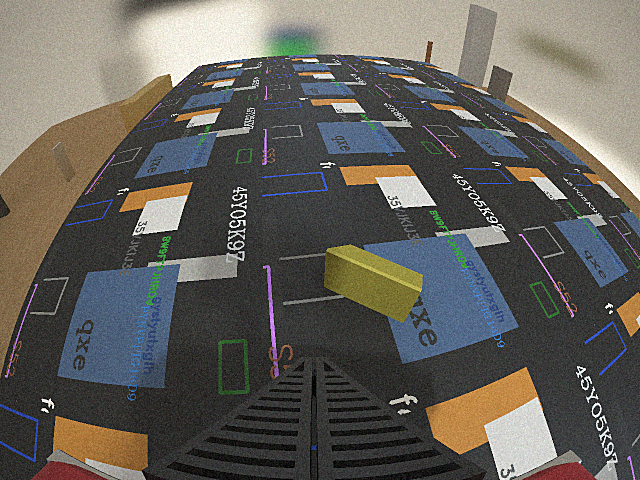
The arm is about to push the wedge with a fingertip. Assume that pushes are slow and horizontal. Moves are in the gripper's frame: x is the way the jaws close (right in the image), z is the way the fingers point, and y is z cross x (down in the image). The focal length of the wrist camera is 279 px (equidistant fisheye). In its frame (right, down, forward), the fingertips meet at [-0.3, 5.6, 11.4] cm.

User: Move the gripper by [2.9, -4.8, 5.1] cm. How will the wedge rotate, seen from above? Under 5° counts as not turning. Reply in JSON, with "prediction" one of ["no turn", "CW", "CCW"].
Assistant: {"prediction": "CW"}

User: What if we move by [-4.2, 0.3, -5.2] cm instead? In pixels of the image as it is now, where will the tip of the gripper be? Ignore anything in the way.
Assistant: [177, 444]
